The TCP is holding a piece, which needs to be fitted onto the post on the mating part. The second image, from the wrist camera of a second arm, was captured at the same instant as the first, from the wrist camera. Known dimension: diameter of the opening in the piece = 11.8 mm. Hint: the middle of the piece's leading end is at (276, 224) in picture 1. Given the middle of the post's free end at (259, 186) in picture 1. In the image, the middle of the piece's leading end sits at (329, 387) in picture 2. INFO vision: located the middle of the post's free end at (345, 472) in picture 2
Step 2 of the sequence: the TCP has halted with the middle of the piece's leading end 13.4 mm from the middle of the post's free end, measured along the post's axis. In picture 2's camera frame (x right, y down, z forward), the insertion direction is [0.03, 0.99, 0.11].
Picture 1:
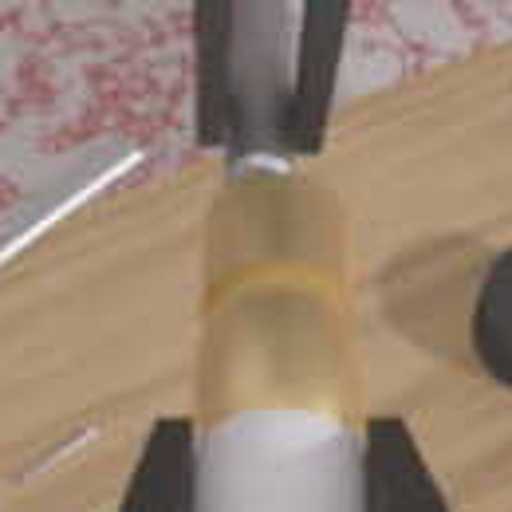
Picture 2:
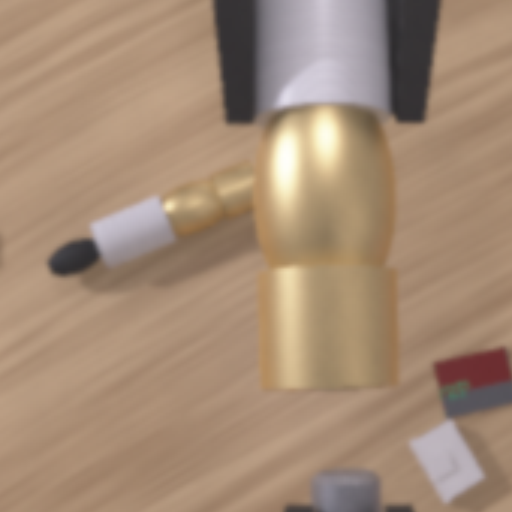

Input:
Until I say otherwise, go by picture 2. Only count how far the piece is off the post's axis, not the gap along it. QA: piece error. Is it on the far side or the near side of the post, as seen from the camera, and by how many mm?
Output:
Near side, 5 mm

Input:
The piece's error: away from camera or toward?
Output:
Toward the camera.

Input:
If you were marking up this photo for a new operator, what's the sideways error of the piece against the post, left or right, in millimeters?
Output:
Left, 2 mm

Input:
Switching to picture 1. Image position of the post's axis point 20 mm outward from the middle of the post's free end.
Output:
(259, 282)

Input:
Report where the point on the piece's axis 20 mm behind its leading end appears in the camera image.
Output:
(277, 332)

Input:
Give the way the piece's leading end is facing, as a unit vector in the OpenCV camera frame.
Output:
[-0.01, -0.74, 0.67]

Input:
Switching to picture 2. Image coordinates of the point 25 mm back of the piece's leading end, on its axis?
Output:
(325, 217)

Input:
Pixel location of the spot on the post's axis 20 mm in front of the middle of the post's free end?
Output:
(342, 341)

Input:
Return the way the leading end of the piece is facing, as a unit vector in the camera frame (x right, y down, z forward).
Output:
[0.03, 0.99, 0.11]

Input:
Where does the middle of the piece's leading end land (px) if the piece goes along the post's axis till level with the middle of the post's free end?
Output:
(332, 477)

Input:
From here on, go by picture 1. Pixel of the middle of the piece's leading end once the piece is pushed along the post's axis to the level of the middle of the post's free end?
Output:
(275, 162)
